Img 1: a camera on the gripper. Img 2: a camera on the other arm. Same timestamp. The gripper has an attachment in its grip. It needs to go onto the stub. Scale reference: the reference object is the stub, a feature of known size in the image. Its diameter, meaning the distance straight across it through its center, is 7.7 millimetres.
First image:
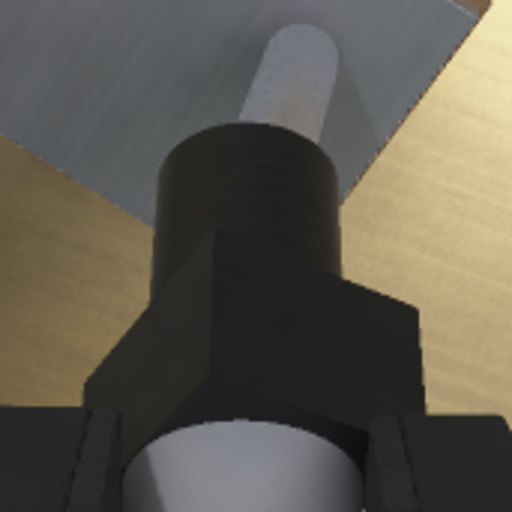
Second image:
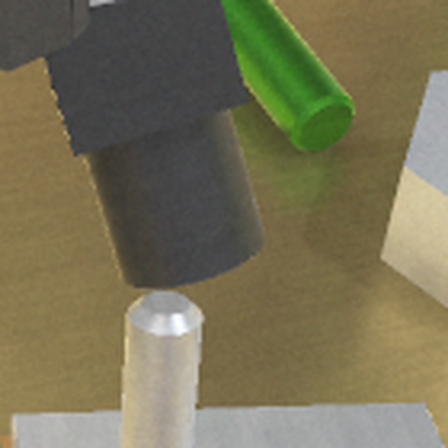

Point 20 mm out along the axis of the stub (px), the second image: (177, 125)

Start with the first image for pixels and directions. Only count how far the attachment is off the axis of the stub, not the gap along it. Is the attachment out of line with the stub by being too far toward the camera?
Yes

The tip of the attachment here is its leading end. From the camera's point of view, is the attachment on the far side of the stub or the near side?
The near side
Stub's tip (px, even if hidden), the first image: (258, 188)
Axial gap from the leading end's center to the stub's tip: 7.0 mm
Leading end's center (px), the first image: (247, 185)

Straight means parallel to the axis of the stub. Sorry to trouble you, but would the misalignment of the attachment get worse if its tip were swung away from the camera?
No

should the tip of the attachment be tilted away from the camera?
yes
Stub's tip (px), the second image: (165, 303)
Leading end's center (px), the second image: (193, 259)
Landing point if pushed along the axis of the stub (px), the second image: (189, 319)
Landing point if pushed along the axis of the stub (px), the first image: (260, 149)
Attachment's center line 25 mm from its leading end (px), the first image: (243, 444)
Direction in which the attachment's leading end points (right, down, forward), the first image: [0.03, -0.74, 0.67]
